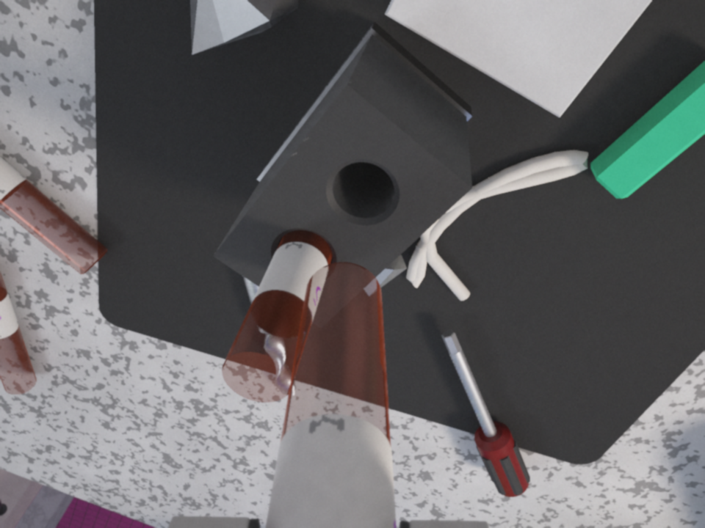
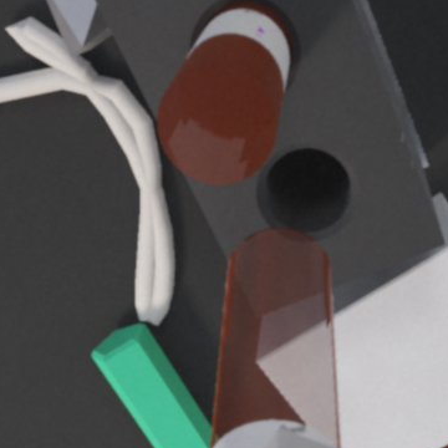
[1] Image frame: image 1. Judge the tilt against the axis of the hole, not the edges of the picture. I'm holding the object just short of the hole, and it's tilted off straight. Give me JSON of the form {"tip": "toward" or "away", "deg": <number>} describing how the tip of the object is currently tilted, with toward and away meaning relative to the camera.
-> {"tip": "away", "deg": 8}

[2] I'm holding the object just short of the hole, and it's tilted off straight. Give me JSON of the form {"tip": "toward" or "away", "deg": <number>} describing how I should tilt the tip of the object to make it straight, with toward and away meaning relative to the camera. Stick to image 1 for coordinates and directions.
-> {"tip": "toward", "deg": 8}

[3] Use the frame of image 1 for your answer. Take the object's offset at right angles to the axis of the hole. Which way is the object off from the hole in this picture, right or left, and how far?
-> Right, 2 mm

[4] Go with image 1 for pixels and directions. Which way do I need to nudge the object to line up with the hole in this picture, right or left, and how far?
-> Left, 2 mm

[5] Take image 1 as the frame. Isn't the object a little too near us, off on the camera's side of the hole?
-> No

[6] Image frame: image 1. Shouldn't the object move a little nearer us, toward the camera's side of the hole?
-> Yes

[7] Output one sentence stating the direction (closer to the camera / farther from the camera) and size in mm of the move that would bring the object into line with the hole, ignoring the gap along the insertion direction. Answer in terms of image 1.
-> Move it 3 mm closer to the camera.

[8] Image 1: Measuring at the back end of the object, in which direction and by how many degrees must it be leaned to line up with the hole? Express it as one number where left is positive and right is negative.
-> +6°
